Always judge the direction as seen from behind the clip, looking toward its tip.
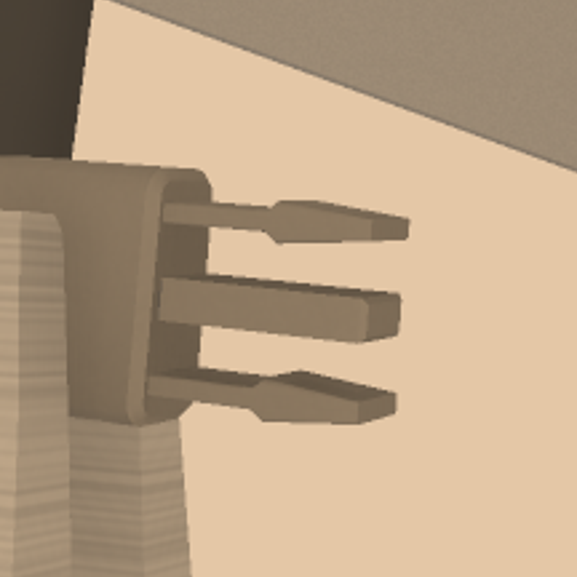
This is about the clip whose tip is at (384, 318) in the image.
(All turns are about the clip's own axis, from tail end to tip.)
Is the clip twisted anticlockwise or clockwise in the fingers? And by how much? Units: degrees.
Clockwise, 5 degrees

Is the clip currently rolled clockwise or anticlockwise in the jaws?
Clockwise
